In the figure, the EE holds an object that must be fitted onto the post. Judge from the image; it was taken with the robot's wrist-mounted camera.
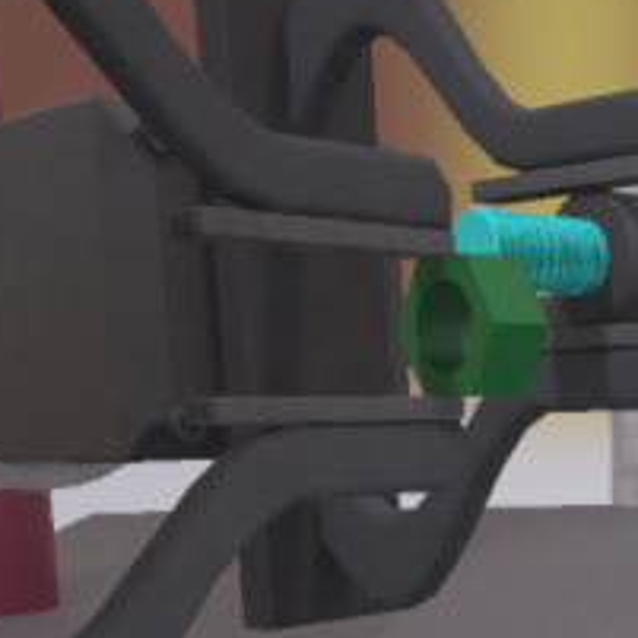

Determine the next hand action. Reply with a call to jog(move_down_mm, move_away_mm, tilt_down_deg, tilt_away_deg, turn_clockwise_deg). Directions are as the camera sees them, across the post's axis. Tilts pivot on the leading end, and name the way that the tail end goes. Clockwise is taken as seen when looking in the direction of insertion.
jog(-7.6, 5.9, 0, 0, 0)
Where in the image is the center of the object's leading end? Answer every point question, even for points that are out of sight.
[501, 328]
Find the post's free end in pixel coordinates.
[472, 247]
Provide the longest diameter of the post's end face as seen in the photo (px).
80
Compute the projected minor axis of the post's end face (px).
49
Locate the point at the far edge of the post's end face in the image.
[448, 246]
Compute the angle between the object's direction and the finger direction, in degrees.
0
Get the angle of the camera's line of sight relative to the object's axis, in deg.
51
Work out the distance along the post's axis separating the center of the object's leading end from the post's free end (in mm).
1.0
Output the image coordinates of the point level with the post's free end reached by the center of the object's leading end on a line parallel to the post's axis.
[508, 329]
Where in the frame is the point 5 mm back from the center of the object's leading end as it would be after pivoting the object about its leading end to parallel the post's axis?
[459, 327]
